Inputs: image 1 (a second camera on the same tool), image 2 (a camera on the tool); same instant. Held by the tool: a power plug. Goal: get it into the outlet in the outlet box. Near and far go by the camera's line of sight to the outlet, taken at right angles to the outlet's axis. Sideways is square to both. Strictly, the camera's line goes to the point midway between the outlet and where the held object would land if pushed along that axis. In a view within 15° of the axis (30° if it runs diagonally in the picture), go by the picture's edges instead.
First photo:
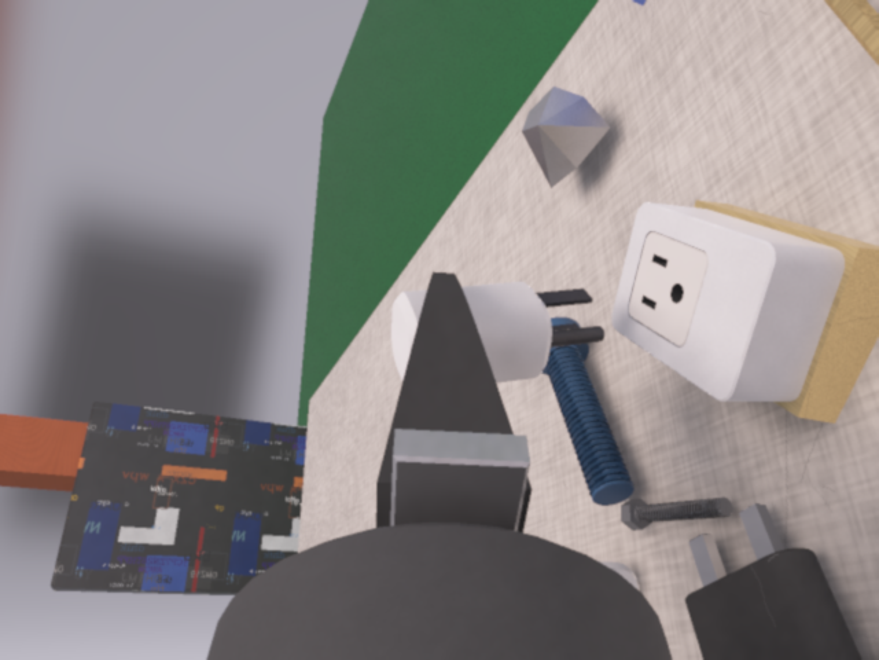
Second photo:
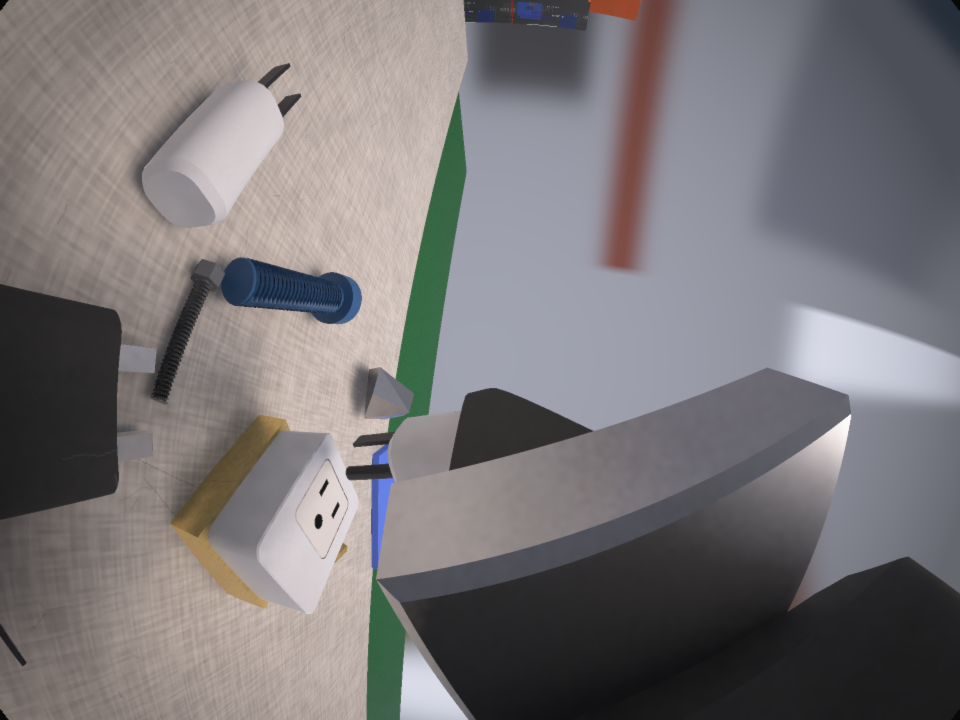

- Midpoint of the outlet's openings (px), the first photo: (664, 287)
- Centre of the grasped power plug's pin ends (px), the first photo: (592, 322)
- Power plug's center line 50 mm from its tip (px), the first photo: (431, 340)
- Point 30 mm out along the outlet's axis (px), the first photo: (571, 280)
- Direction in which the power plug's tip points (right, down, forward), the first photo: [0.96, -0.10, 0.26]
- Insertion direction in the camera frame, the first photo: [0.95, 0.04, 0.32]
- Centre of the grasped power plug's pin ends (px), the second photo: (356, 464)
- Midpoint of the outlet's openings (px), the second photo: (324, 509)
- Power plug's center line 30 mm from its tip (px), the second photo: (437, 457)
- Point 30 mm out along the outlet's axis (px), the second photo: (401, 518)
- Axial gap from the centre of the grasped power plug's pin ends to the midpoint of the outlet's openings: 14.3 mm
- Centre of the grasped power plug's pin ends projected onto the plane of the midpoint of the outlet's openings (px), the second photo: (321, 461)
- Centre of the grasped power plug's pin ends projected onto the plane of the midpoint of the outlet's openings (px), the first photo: (633, 324)
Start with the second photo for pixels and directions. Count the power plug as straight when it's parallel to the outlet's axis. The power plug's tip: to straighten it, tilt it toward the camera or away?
Toward, by 6°.
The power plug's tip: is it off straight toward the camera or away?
Away, by 6°.
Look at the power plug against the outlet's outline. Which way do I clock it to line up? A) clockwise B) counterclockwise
B
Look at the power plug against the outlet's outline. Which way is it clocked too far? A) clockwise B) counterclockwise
A
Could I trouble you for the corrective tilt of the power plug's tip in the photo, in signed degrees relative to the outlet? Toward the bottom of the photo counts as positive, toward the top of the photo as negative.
-6°
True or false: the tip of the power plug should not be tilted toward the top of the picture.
False
